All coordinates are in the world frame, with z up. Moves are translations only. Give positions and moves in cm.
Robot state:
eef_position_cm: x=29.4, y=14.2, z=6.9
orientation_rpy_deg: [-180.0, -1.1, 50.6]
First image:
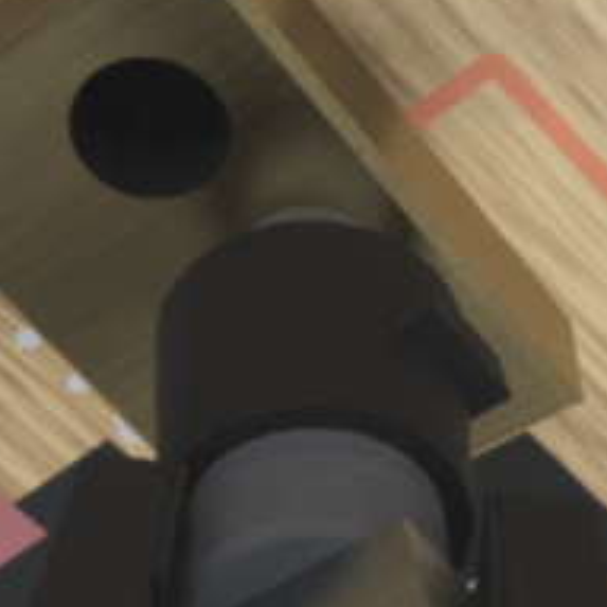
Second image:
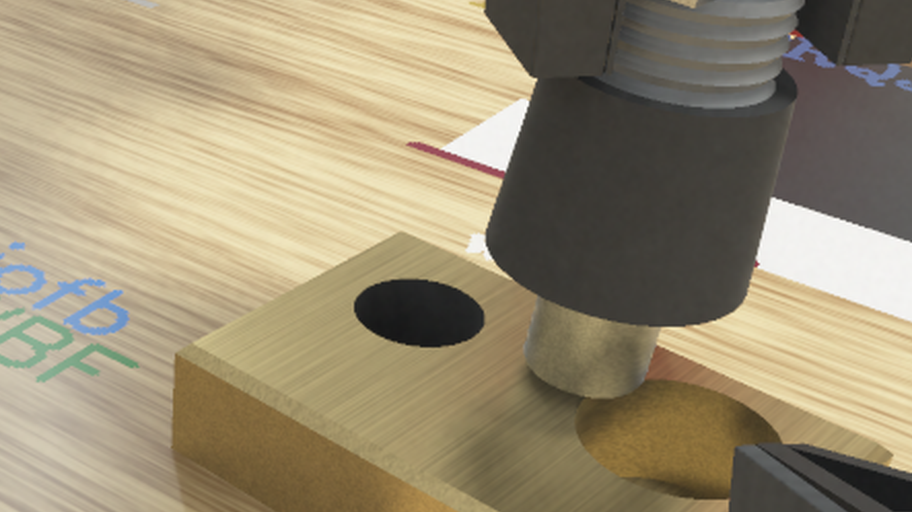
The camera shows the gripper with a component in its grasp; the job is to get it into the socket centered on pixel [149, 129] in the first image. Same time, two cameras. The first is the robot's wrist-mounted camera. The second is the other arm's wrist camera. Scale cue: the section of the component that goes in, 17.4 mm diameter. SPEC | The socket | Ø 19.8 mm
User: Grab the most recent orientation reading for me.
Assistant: [-180.0, -1.1, 50.6]
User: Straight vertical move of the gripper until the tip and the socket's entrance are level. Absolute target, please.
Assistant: x=29.4, y=14.2, z=6.8
